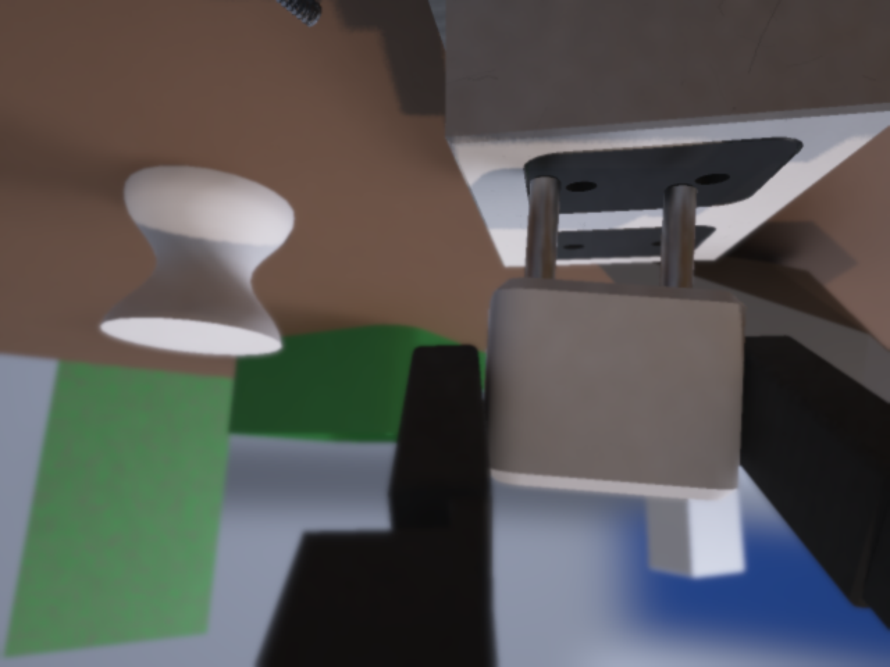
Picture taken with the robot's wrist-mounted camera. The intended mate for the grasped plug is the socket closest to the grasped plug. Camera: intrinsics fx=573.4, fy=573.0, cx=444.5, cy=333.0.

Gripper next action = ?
Swing the grasped plug's tail end 4° to the right, pivoting on its tip. Roll it 9° anticlockwise, as seen from its tail end. Move the grasped plug 0.5 cm to the right and 0.7 cm away from the viewer. Then slide it straight in.
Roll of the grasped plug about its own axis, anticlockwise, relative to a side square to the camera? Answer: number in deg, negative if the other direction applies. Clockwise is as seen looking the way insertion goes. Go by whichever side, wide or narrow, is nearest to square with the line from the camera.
-13
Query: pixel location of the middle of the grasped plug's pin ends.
(612, 183)
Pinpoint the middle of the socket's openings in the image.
(645, 183)
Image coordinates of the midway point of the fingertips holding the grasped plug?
(597, 389)
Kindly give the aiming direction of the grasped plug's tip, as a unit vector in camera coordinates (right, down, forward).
[0.07, -1.00, 0.07]
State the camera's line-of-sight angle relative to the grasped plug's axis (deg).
71
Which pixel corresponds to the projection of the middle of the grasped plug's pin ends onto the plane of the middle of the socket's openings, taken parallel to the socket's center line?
(612, 169)
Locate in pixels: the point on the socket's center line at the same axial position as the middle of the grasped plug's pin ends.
(645, 195)
